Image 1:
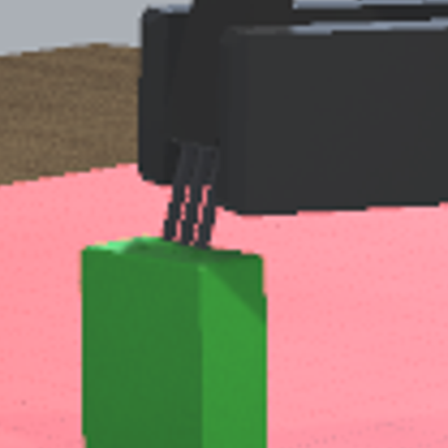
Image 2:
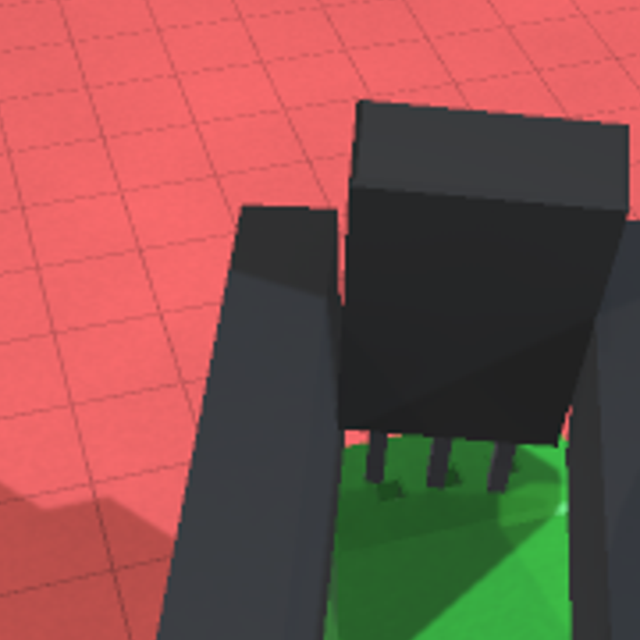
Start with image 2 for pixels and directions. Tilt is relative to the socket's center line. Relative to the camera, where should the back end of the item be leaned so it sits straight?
Away from the camera
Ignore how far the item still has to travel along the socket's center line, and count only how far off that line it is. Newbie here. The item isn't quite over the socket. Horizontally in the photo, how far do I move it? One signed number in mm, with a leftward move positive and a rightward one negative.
-1 mm
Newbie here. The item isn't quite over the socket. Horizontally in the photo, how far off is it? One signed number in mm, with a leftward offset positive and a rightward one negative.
+1 mm
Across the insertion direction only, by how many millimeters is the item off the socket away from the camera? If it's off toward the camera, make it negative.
-1 mm
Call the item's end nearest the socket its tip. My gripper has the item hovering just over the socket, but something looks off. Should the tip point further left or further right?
Further right.
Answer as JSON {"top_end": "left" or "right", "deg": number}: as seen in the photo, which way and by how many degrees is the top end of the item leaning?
{"top_end": "right", "deg": 3.2}
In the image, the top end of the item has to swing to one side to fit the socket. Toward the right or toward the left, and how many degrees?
Toward the left, 3.2°
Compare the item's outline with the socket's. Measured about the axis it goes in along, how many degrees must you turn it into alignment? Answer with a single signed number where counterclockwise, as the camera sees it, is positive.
+20.2 degrees
